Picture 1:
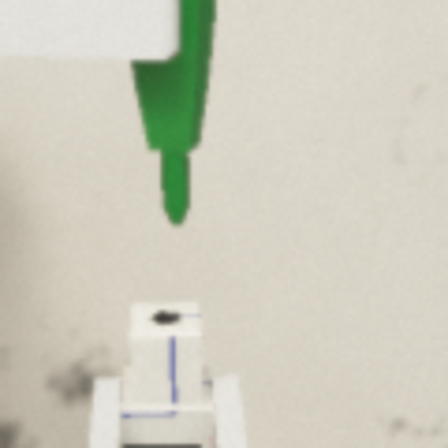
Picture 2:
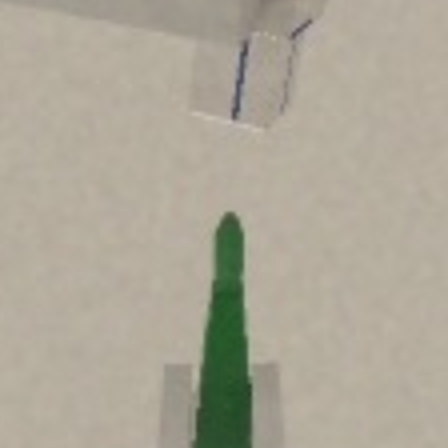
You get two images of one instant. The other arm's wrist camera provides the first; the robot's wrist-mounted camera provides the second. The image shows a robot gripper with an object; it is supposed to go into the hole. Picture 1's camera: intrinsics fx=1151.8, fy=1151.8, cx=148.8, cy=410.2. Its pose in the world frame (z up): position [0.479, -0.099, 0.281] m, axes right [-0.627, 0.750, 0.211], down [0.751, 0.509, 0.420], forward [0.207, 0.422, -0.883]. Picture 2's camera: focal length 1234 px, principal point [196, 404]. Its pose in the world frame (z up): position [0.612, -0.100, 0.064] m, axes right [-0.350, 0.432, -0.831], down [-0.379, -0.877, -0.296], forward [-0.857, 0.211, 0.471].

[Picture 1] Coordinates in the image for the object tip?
[176, 225]

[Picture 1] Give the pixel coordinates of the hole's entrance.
[165, 317]

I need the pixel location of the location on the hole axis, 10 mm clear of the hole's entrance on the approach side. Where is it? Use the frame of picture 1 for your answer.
[164, 250]

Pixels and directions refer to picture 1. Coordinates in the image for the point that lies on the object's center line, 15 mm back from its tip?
[173, 108]

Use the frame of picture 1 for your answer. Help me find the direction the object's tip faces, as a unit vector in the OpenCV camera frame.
[0.04, 0.91, 0.42]

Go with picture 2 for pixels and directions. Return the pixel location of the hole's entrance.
[240, 111]

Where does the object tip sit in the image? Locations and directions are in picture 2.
[229, 213]

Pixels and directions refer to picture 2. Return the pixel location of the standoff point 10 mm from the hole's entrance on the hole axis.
[228, 191]

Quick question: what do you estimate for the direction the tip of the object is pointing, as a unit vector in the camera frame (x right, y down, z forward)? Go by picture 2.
[0.02, -0.87, -0.49]

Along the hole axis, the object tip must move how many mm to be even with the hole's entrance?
13 mm

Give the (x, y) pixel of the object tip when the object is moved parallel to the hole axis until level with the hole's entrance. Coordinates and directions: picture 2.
[245, 107]

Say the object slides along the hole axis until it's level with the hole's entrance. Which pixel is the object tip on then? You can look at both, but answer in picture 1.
[177, 317]

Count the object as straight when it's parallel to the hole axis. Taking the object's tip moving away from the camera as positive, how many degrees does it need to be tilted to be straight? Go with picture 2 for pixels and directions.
-3°

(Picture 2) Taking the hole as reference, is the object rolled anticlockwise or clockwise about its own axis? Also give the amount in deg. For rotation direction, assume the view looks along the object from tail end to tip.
Unclear from this view: probably between 45° clockwise and 12° clockwise. I'd look again from closer, or from another side.

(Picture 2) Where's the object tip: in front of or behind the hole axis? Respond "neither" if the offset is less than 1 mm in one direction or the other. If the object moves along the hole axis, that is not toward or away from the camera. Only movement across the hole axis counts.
Behind
